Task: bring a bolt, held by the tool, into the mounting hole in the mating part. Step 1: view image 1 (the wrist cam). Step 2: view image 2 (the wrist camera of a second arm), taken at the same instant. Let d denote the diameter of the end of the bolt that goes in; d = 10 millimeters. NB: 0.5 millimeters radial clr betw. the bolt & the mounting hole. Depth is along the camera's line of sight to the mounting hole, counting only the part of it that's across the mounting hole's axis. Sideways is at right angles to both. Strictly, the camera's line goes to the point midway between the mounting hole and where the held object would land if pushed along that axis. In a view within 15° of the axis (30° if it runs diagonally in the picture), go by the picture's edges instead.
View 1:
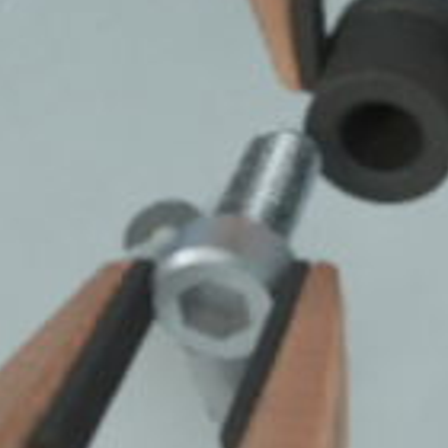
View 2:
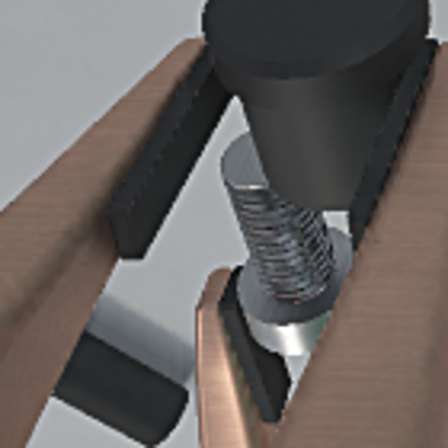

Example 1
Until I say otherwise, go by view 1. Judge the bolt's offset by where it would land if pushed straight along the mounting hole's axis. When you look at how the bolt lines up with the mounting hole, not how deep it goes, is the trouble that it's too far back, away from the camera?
Yes

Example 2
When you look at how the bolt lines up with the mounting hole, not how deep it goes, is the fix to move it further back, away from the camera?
No

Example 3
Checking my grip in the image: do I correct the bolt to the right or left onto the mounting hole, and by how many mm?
Right, 11 mm

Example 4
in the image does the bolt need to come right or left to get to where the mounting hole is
right

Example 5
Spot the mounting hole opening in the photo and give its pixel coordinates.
(379, 142)

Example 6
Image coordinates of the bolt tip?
(285, 156)

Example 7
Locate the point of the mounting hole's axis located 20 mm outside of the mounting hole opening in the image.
(346, 233)

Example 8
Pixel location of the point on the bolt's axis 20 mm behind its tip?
(241, 251)

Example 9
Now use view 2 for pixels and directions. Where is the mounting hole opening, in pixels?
(352, 142)

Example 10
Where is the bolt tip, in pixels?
(260, 154)

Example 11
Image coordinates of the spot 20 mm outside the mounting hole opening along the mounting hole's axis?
(380, 247)

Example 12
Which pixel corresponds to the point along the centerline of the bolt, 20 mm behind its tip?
(293, 257)

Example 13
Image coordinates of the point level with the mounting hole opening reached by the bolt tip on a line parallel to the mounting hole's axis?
(255, 137)

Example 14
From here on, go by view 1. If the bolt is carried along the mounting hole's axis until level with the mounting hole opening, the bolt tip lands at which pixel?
(290, 144)

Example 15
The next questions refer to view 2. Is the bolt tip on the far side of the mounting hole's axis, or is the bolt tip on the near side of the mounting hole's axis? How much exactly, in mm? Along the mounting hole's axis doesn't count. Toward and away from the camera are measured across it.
6 mm to the far side
